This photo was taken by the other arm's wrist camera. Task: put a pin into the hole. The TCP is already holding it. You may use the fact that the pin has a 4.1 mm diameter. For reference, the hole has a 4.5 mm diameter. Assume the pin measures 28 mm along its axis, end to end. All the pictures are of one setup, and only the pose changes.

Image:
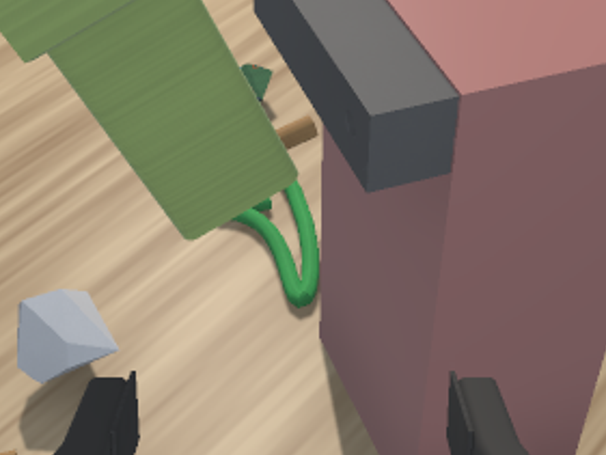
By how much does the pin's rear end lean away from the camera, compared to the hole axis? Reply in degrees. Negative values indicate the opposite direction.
1

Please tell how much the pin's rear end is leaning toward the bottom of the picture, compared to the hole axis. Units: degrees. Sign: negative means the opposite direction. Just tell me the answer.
11

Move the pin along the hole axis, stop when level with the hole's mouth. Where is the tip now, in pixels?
(347, 118)

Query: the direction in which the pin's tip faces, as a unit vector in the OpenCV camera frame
[0.88, -0.43, 0.19]

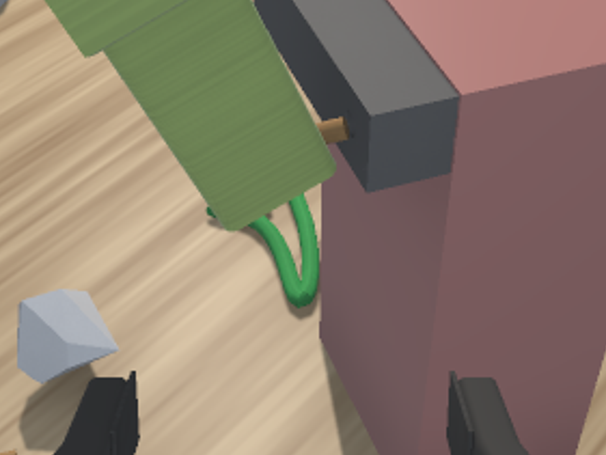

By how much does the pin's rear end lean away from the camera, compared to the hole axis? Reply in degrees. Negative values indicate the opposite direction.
30

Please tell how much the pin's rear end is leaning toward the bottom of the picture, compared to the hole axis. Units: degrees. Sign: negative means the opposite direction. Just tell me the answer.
1

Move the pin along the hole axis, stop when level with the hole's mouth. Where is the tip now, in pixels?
(352, 126)

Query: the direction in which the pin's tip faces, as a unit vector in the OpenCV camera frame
[0.95, -0.18, -0.25]

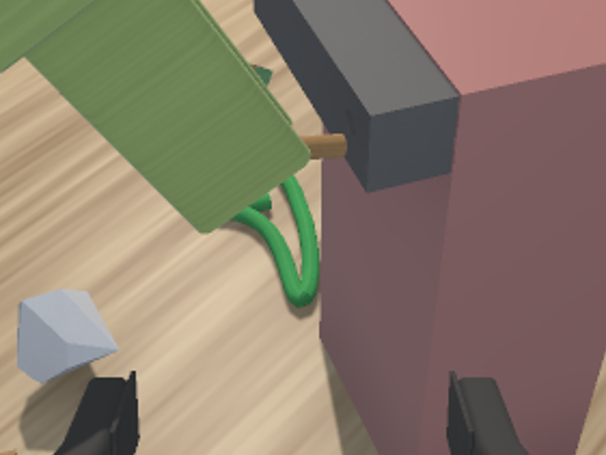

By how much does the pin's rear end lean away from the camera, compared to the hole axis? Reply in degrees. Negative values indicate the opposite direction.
-8

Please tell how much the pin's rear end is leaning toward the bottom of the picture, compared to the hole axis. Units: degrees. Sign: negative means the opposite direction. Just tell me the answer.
-8

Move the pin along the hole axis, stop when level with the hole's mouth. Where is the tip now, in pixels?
(364, 140)

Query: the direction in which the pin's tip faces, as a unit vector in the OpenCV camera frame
[0.91, -0.12, 0.40]

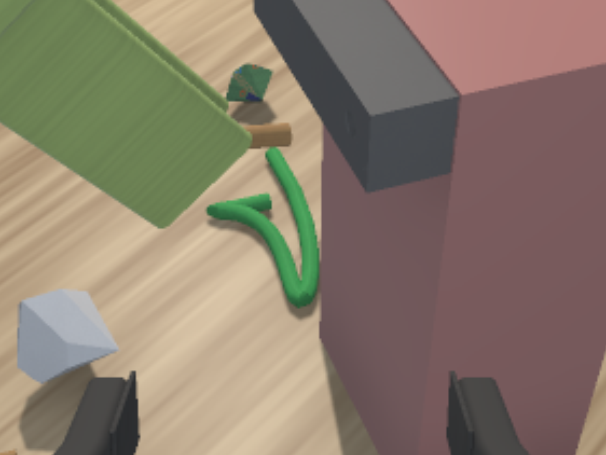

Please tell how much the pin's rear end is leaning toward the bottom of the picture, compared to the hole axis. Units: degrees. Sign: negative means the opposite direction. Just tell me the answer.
-8

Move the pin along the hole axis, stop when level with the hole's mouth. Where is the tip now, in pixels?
(347, 121)

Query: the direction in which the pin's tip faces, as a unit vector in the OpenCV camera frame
[0.96, -0.12, 0.26]

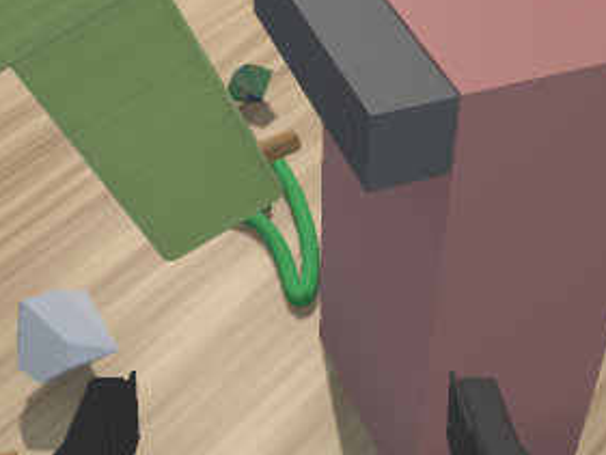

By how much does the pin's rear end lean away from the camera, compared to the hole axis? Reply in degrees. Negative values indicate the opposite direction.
-12

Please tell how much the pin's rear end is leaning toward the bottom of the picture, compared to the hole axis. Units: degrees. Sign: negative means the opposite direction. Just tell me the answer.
9

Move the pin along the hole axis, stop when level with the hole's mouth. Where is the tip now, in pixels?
(357, 125)

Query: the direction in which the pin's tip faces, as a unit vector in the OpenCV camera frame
[0.81, -0.42, 0.41]
